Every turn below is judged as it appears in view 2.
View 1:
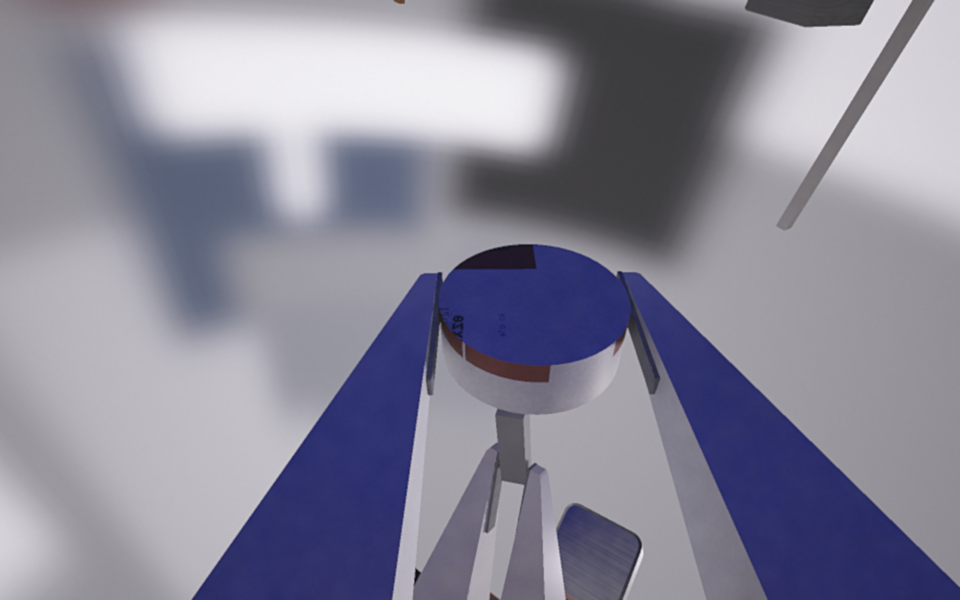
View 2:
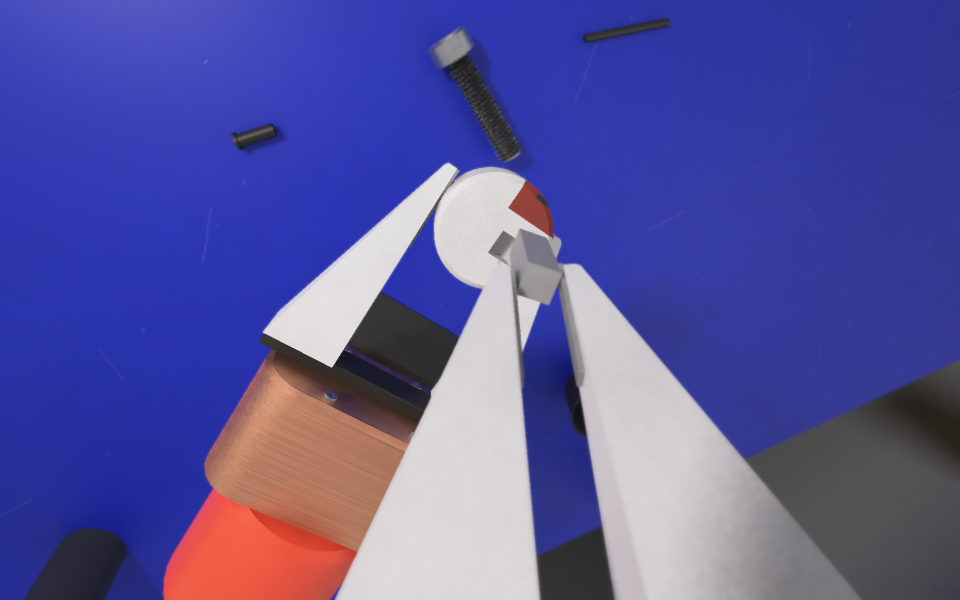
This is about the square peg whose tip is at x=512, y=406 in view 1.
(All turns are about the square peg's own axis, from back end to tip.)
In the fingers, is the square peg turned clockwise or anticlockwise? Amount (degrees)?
20.8° clockwise
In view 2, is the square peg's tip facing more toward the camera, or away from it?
Away
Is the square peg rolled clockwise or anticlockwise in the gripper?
Clockwise
